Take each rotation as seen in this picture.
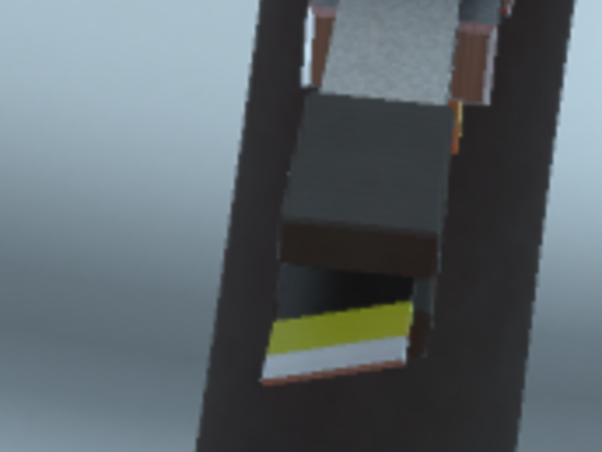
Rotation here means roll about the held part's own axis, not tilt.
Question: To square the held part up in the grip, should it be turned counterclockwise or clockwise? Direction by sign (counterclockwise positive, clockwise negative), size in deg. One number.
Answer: -18
